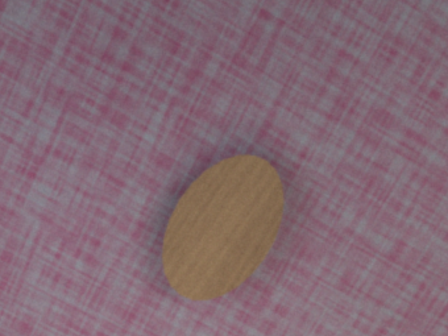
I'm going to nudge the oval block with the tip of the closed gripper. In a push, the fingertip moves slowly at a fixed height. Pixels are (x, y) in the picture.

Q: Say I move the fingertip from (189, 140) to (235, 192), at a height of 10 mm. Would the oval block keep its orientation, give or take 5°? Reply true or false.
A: false
